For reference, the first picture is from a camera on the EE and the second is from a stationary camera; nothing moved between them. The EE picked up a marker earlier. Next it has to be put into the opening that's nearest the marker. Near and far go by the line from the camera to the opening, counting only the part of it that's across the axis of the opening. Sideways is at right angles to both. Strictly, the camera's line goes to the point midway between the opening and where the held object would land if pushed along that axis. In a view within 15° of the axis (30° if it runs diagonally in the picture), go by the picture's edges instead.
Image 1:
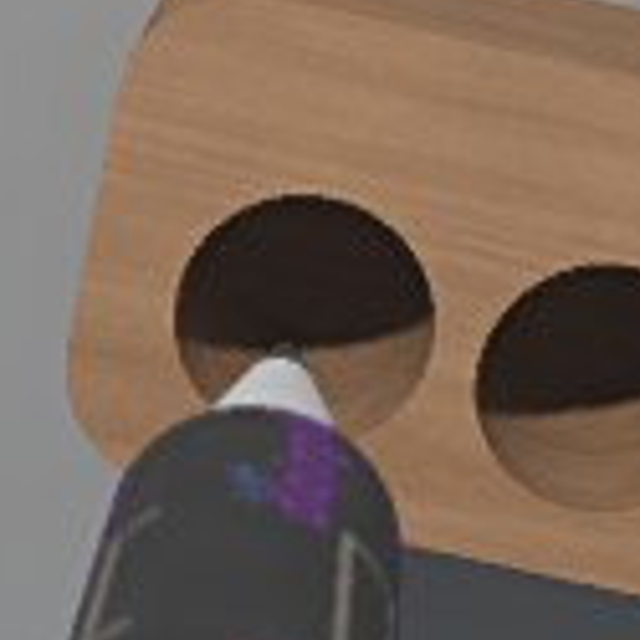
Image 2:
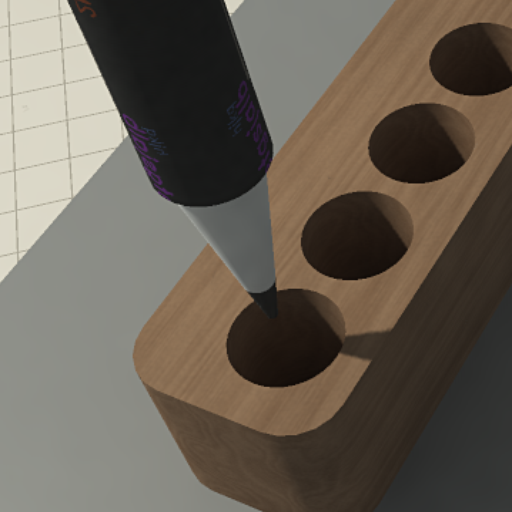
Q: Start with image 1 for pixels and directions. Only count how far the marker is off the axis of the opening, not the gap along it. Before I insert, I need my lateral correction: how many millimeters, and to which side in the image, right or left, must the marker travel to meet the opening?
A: 1.1 mm, right
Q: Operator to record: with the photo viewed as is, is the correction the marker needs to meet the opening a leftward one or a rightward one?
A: Rightward
